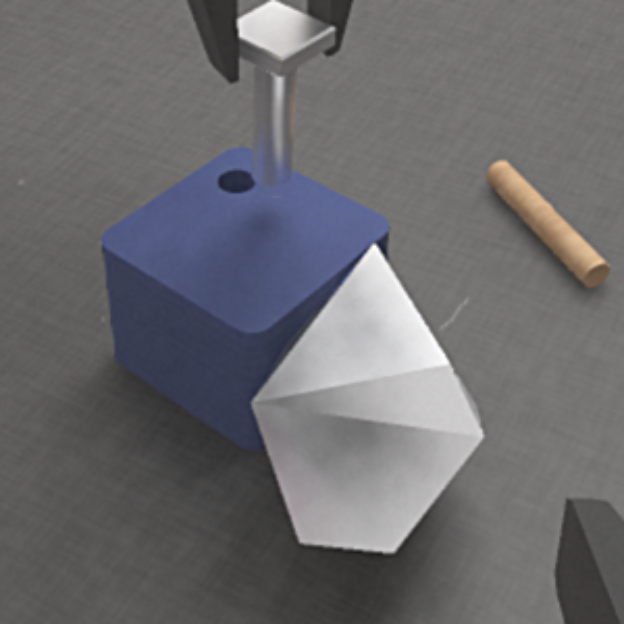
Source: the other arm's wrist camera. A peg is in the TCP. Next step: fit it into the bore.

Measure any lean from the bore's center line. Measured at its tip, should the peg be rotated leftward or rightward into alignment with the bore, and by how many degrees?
Rightward, 2.0°
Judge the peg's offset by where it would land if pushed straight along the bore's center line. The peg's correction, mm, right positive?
-8 mm
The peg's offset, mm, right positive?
8 mm
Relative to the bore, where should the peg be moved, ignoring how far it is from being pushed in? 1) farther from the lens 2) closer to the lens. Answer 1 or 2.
1
